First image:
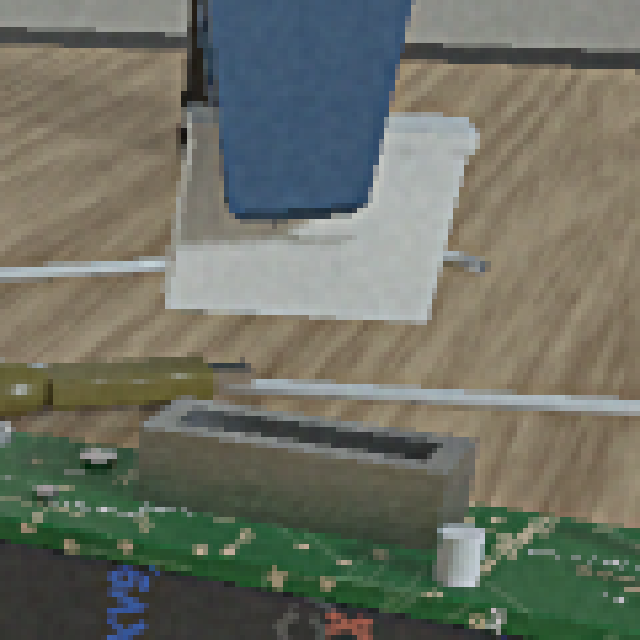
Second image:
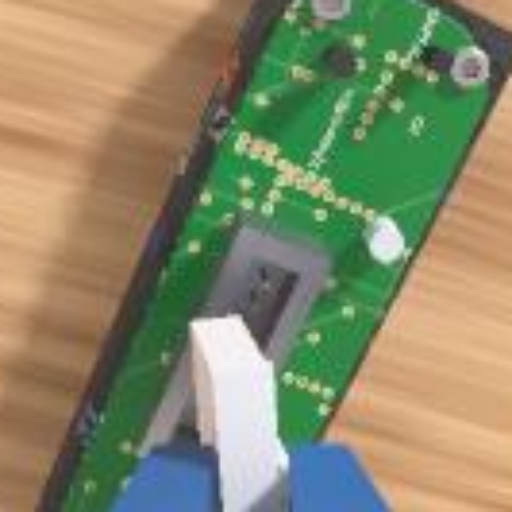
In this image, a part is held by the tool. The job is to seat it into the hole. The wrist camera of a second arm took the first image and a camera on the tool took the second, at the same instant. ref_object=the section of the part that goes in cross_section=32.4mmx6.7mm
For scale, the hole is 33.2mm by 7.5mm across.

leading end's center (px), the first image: [292, 307]
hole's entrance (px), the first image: [306, 433]
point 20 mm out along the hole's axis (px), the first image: [325, 278]
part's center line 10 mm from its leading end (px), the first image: [308, 230]
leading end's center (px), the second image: [223, 429]
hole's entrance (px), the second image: [231, 362]
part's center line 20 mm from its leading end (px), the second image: [247, 490]
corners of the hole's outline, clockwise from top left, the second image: [254, 255], [301, 274], [210, 461], [166, 445]
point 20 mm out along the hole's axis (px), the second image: [237, 420]
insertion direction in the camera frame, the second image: [-0.05, -0.46, 0.89]
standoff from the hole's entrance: 16 mm
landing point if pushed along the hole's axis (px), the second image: [219, 383]
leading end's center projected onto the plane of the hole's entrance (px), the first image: [279, 428]
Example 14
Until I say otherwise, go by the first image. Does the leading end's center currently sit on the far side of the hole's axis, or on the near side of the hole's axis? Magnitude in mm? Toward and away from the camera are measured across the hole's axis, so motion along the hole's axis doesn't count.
far side, 1 mm
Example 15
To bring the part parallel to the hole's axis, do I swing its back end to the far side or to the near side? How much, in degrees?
far side, 6.3°
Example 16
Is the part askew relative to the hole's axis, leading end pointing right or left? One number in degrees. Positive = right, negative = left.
-4.7
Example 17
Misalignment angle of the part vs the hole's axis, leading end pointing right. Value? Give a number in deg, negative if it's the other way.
-4.7
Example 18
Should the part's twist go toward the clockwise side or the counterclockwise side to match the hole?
clockwise
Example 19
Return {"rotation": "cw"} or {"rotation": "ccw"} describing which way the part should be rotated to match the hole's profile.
{"rotation": "cw"}
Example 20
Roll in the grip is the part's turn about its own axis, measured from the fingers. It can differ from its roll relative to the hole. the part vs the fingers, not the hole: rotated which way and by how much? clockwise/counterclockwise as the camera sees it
counterclockwise, 3.8°
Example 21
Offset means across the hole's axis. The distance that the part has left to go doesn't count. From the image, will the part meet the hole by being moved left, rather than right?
No
